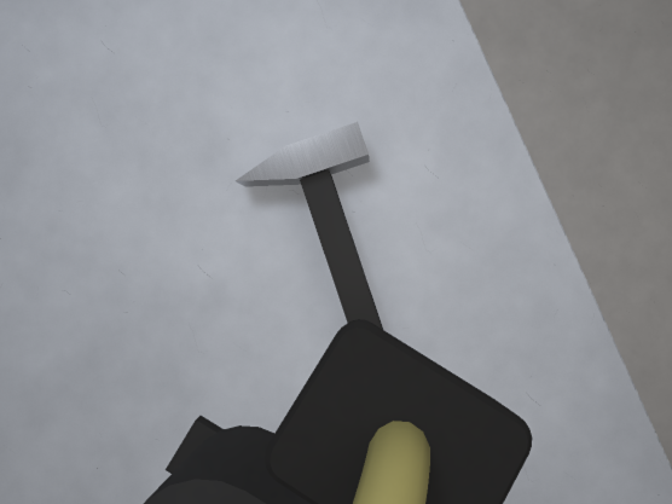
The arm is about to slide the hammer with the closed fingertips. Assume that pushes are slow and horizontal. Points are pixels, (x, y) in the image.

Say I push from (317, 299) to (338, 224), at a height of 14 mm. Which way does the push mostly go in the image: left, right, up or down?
up

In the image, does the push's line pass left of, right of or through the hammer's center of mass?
Right of it

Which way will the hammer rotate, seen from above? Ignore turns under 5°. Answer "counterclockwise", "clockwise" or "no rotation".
counterclockwise
